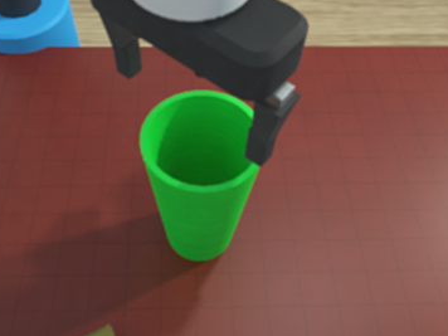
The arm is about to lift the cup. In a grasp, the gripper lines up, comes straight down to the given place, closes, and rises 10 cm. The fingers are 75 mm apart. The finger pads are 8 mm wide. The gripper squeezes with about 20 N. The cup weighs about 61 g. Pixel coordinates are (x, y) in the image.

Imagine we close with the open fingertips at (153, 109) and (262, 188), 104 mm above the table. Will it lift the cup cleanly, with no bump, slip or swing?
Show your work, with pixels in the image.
Way in: clear.
The fingers overlap it by 6 mm from their tips.
Width at the pads: 64 mm
Once gripped, the pads press on it head-on.
Weight: about 61 g
Center of mass: (201, 192), 3 mm horizontally from the middle of where it's gripped
The pads can hold that.
Answer: Yes.
